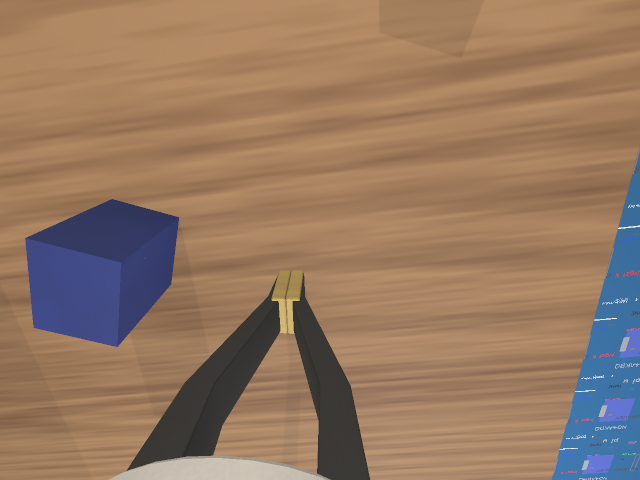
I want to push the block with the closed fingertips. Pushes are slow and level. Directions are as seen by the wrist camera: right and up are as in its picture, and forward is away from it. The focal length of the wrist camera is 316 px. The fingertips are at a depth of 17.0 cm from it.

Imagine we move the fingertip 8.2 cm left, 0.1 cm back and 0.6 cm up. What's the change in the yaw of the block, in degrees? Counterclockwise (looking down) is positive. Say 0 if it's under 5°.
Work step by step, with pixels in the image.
The push goes from (292, 286) to (138, 276).
In the image, it goes mostly left.
The center of mass is at (114, 266). Projected to the push's height, it's at (135, 249).
The push's line passes below the center of mass.
Pushing left, below the center of mass, turns it clockwise.
Answer: -50

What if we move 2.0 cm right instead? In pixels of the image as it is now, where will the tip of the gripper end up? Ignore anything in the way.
(329, 286)

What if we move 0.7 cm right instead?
(305, 286)

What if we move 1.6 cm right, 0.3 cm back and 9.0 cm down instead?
(321, 458)

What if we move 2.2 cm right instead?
(333, 286)

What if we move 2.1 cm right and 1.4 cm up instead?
(331, 260)
